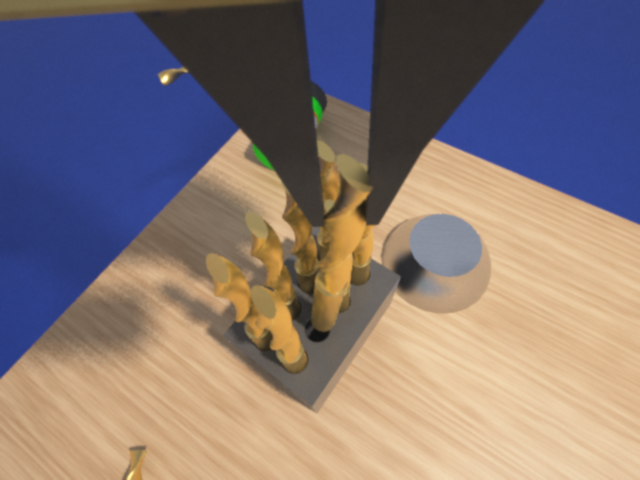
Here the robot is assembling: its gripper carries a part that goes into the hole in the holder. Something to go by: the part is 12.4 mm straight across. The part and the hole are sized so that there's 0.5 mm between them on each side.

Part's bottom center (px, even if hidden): (323, 319)
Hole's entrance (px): (317, 329)
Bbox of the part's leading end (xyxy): [313, 310, 332, 329]
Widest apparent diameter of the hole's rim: 25 px
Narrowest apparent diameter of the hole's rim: 25 px
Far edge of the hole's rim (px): (315, 316)
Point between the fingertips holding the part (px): (345, 220)
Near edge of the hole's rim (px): (319, 341)
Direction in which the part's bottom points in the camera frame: [-0.05, 0.46, 0.88]
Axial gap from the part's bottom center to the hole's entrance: 10.1 mm
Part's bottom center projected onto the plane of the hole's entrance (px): (323, 325)
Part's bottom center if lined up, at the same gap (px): (316, 323)
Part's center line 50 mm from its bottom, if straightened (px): (318, 283)

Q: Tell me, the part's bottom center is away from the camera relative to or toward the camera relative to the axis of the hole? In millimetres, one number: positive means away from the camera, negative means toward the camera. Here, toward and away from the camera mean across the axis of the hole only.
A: 1.4

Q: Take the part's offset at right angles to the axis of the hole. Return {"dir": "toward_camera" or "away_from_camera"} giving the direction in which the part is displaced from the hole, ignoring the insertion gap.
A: {"dir": "away_from_camera"}

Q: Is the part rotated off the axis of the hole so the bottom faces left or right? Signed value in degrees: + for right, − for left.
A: -5

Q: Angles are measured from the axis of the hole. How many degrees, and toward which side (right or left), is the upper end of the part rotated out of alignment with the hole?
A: 5° to the right

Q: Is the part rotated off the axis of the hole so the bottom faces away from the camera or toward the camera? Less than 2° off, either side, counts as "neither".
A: neither

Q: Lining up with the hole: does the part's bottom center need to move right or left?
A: Left
